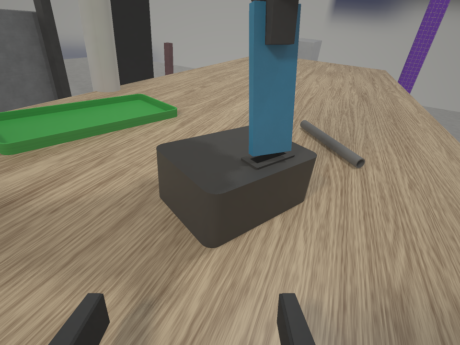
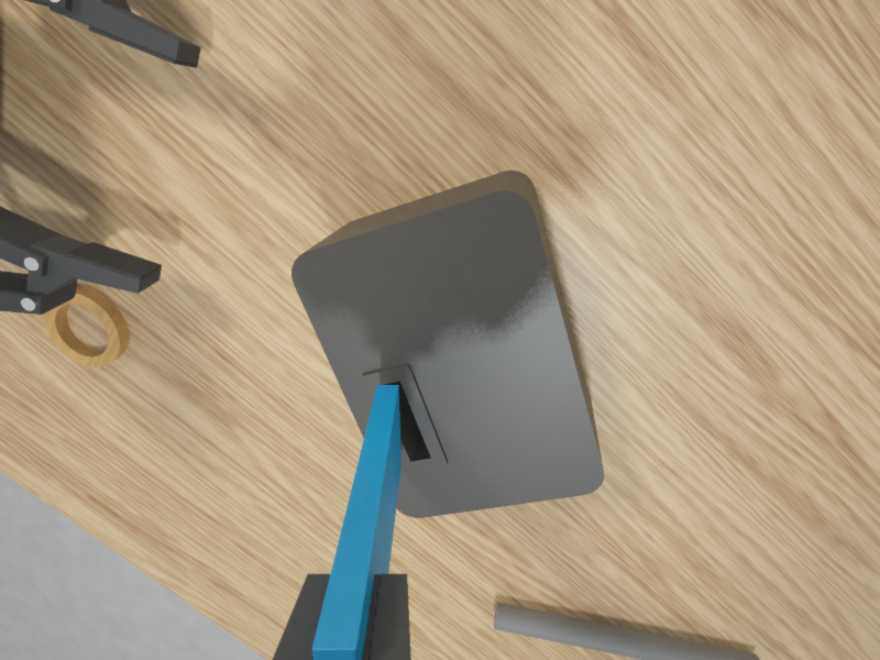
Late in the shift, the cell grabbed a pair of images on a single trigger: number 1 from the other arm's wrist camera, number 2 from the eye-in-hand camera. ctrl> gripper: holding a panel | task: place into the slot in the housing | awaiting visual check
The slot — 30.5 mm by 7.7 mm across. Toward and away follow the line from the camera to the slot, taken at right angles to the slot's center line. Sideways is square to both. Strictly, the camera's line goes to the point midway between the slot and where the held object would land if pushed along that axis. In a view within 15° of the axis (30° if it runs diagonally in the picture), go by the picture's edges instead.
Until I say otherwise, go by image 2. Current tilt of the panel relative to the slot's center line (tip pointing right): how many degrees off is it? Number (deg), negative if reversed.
-8

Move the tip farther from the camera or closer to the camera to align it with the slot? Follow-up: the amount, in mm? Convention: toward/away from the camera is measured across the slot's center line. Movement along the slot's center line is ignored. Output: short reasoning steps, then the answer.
Image 2: tip at (389, 425), slot at (405, 422)
Image 1: tip at (270, 152), slot at (268, 156)
Let g be the gap along the axis, d the offset away from image 2's camera, and s the offset to the right in image 2
s ≈ -4.3 mm
In image 2 it looks 2.7 mm out along the axis: 0.6 g + 0.8 d + 0.02 s = 2.7
In image 1 it looks 2.7 mm out along the axis: 0.9 g + 0.08 d + 0.42 s = 2.7
Solving: g = 5.0 mm, d = -0.3 mm
Final answer: Farther, 0.3 mm

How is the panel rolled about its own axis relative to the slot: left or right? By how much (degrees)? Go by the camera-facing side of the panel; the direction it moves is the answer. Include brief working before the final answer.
Across its tip, its midline runs from (379, 425) to (400, 425)
Matched to the slot, that would run from (379, 428) to (399, 422)
So it's rolled about 19° right
Final answer: Right, 19°

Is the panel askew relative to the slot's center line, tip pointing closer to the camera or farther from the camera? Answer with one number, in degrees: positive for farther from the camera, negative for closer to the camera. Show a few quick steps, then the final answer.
Tip at (389, 425)
50 mm back along its center line: (370, 541)
If it were straight, that would be at (334, 548)
The difference has a component of 17.2 px closer to the camera
At about 3.04 px/mm, that's 17.2 / 3.04 = 5.7 mm
Its rear end leans asin(5.7 / 50) = 7° that way, so its tip points farther from the camera
Final answer: 7

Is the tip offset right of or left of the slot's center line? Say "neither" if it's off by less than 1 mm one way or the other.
Left

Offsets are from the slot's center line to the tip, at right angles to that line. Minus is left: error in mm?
-4.3 mm

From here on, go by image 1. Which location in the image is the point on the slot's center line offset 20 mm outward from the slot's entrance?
(273, 129)

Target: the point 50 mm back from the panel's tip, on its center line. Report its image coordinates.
(272, 75)

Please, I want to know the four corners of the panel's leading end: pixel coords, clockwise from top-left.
(248, 153), (286, 148), (291, 150), (252, 156)

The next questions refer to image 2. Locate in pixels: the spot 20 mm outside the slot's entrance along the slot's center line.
(389, 461)

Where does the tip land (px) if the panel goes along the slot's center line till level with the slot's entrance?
(393, 417)

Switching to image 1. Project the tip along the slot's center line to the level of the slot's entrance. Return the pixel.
(269, 158)

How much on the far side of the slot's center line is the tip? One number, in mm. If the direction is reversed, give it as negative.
-4.3

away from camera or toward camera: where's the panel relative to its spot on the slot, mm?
toward camera, 4.3 mm
